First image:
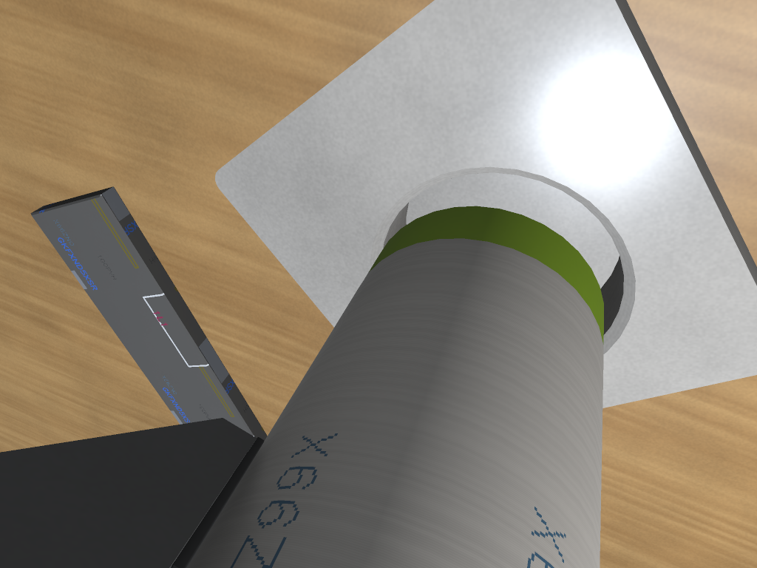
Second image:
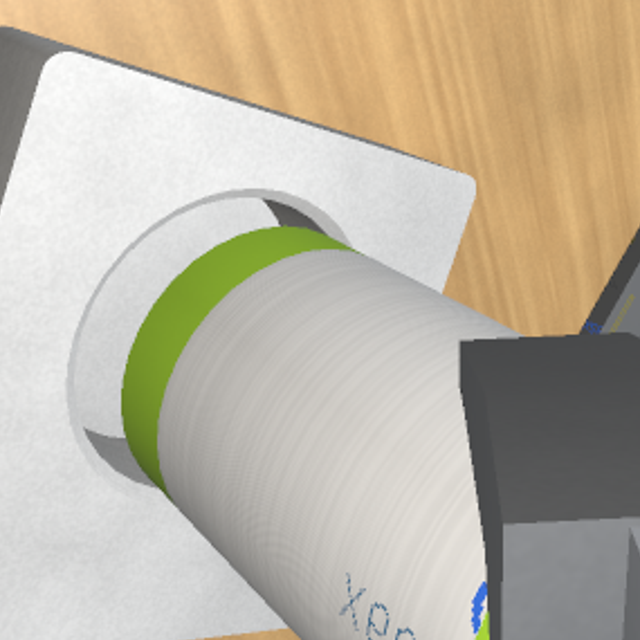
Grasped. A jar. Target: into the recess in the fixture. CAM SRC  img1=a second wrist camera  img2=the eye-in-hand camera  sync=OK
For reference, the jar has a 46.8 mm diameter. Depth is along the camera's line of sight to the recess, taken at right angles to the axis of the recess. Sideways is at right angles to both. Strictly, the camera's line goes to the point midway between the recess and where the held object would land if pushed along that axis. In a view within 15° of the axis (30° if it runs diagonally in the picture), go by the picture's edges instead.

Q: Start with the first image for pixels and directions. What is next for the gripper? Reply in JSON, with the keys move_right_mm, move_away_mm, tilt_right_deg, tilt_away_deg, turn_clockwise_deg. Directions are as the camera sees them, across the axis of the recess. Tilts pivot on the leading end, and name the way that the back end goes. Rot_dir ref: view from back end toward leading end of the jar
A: {"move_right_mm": 1.2, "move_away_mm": -1.2, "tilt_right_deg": 0, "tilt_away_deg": 0, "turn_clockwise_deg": 0}

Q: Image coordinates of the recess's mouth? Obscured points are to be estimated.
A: (492, 288)

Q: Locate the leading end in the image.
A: (482, 303)

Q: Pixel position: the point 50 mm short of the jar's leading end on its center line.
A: (416, 518)

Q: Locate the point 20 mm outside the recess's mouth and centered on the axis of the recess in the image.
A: (474, 351)

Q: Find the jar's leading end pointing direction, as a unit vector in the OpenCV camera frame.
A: [0.33, -0.56, 0.76]

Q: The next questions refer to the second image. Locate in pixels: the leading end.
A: (253, 363)

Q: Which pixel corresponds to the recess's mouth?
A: (231, 351)

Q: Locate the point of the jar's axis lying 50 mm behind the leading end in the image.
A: (465, 519)

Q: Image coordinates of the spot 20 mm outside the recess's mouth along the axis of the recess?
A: (299, 402)

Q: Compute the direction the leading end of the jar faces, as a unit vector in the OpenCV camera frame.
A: [-0.62, -0.28, 0.74]

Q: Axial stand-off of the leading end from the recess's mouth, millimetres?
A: 4.4 mm

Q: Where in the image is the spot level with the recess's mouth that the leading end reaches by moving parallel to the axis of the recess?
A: (239, 352)

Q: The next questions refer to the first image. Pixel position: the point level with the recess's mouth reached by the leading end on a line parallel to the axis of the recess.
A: (485, 291)
